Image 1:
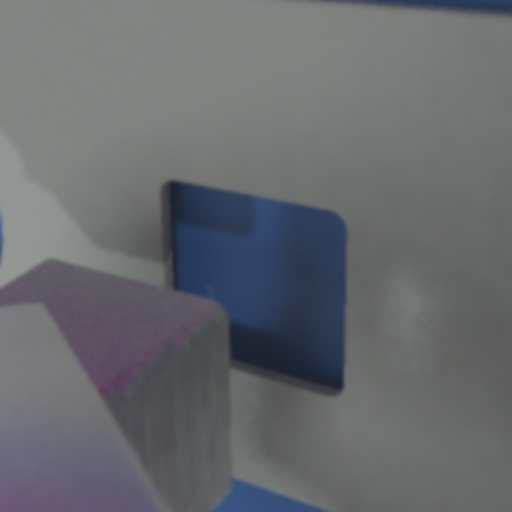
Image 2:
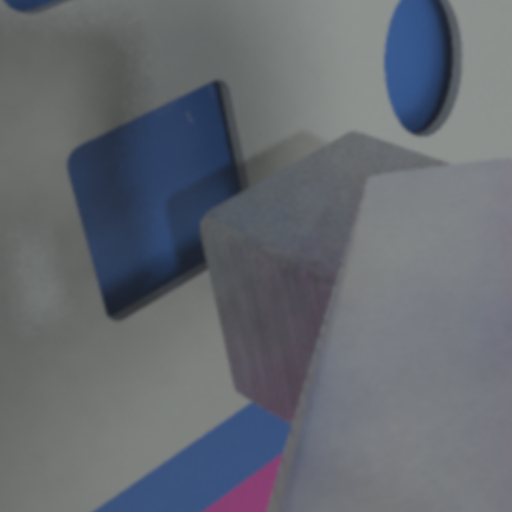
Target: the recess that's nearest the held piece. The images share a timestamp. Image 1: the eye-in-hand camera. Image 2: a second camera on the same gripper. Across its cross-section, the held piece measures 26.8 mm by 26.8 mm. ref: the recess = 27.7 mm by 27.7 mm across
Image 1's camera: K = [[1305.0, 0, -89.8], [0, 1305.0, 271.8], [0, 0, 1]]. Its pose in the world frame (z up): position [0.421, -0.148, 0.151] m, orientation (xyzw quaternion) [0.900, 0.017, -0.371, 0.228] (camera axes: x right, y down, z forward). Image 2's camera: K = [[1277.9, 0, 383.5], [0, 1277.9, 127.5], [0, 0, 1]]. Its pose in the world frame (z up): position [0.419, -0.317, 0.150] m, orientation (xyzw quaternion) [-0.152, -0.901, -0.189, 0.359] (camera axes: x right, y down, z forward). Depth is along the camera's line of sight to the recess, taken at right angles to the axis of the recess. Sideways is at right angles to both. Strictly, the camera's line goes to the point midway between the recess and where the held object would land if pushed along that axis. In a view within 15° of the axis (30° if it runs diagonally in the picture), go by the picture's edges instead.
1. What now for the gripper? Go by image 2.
It's lined up and straight, so slide it straight in.
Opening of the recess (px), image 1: (250, 287)
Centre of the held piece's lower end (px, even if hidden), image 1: (136, 373)
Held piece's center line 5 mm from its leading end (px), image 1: (113, 392)
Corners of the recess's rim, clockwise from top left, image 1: (159, 177), (347, 213), (344, 401), (168, 349)
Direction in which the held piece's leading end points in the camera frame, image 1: [0.68, -0.39, 0.62]
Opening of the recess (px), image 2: (169, 199)
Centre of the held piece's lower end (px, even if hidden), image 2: (296, 260)
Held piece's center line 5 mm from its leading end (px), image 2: (323, 272)
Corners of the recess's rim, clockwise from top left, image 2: (62, 153), (226, 74), (259, 238), (110, 327)
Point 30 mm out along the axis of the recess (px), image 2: (310, 263)
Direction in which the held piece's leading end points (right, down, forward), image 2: [-0.71, -0.24, 0.66]
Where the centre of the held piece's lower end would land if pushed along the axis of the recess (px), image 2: (169, 202)
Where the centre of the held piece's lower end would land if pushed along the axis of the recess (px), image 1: (250, 284)
